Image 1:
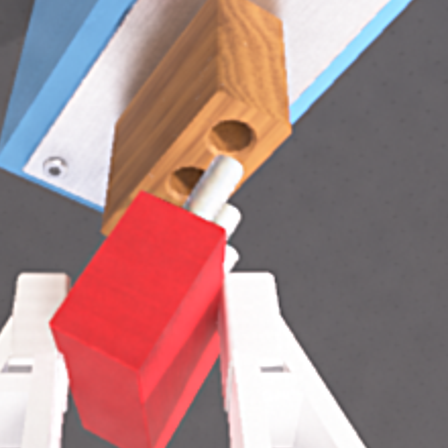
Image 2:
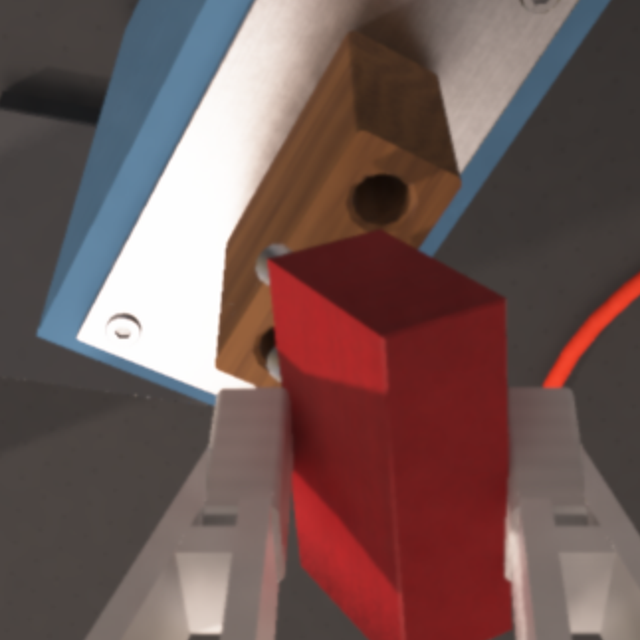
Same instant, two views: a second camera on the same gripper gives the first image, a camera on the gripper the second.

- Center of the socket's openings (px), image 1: (189, 184)
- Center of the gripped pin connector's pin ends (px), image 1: (226, 212)
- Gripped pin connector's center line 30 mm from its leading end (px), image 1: (127, 368)
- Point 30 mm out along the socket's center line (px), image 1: (184, 329)
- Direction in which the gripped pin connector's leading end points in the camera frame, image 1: [0.51, -0.75, 0.42]
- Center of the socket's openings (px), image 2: (332, 279)
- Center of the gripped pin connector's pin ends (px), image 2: (285, 360)
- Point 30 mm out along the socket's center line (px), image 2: (339, 440)
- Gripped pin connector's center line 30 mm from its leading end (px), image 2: (420, 470)
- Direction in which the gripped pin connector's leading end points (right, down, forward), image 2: [-0.51, -0.35, 0.79]
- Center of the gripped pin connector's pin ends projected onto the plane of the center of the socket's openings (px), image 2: (286, 310)
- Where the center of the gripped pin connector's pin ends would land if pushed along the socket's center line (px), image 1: (226, 167)

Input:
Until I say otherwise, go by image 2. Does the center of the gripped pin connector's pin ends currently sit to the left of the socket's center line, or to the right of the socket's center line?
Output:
Left

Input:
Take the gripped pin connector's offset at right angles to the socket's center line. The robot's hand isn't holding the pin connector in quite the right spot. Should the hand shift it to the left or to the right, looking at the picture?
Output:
It should shift it to the right.

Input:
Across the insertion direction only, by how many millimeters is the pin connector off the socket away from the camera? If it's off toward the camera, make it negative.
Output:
+4 mm

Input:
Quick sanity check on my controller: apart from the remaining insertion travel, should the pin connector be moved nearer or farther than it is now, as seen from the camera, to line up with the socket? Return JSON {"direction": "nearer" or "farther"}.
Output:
{"direction": "nearer"}

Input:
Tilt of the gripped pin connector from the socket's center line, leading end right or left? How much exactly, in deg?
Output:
Left, 27 degrees

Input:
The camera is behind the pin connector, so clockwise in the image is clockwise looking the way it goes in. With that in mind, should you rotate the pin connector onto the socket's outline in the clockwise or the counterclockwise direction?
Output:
Rotate it in the clockwise direction.

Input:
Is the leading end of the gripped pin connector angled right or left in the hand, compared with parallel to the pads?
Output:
Left

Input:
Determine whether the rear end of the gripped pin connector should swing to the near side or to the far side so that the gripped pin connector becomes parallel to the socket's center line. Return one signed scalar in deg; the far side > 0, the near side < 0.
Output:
13
